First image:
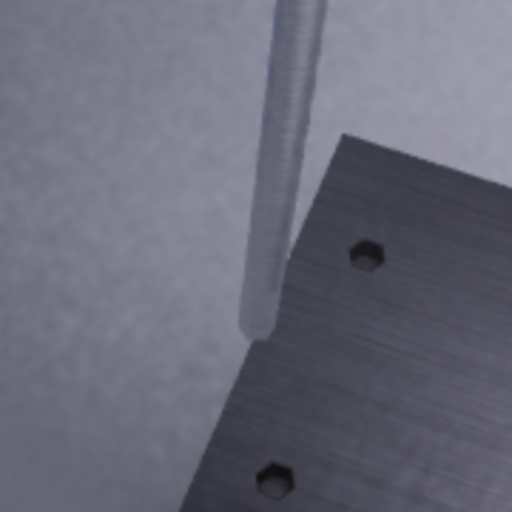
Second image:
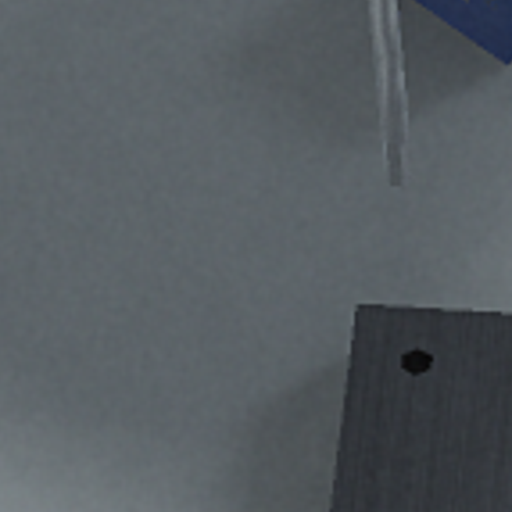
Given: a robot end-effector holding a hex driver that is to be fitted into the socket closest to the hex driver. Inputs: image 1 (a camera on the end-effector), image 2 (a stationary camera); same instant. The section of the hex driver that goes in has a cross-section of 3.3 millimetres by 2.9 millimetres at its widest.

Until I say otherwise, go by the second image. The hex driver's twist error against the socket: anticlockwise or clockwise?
The twist error is anticlockwise.
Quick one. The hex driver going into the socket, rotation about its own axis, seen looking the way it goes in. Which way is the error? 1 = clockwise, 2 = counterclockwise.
2
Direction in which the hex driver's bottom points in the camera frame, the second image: [-0.03, 0.52, 0.86]
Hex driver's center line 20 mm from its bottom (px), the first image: (271, 221)
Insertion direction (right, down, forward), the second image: [-0.04, 0.58, 0.81]
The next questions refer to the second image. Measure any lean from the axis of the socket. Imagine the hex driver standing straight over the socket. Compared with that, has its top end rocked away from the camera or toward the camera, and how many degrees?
Toward the camera, 4 degrees.
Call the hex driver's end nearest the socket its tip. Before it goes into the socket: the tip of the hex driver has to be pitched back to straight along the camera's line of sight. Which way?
Toward the lens
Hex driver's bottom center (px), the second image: (399, 177)
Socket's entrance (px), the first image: (275, 480)
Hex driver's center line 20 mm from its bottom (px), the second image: (391, 89)
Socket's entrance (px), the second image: (416, 360)
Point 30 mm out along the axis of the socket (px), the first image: (274, 363)
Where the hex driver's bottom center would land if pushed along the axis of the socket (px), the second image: (409, 352)
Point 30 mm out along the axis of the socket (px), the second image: (409, 228)
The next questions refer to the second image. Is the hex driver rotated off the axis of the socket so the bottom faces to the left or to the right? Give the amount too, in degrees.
1° right
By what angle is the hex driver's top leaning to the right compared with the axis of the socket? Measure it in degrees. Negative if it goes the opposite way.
-1
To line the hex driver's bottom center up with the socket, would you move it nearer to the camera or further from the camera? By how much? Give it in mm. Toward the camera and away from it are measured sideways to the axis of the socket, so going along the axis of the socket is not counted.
1.4 mm nearer
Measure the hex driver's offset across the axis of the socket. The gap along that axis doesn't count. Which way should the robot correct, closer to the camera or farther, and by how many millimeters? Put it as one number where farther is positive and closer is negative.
-1.4 mm
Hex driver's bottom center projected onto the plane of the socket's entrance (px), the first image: (260, 484)
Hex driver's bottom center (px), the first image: (256, 326)
